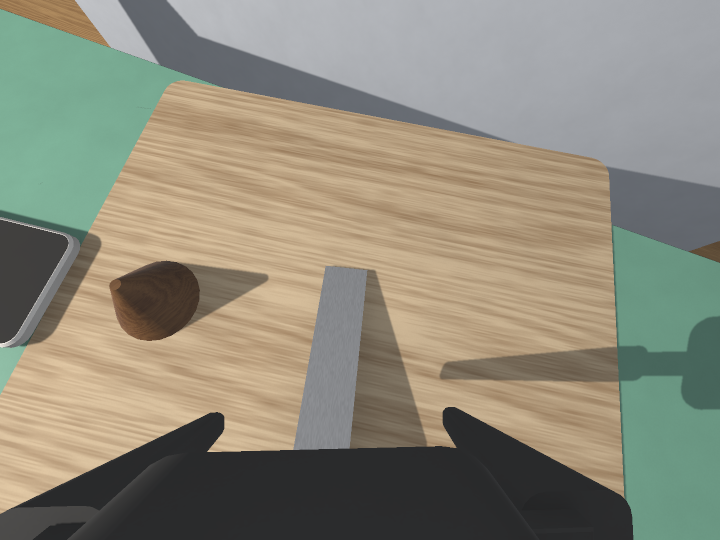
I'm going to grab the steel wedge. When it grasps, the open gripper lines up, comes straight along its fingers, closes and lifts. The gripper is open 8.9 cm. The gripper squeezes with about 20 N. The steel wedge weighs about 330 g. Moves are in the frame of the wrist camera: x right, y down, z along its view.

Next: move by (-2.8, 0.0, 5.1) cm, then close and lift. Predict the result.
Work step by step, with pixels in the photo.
Open fingertips: (214, 377) and (369, 374)
Their height above the table: 0.9 cm
Way in: clear.
The fingers overlap it by 1.0 cm from their tips.
Width at the pads: 2.7 cm
Once gripped, the pads press on it head-on.
Weight: about 330 g
Center of mass: (331, 380)
The pads can hold that.
Answer: It's held firmly, and lifts cleanly.
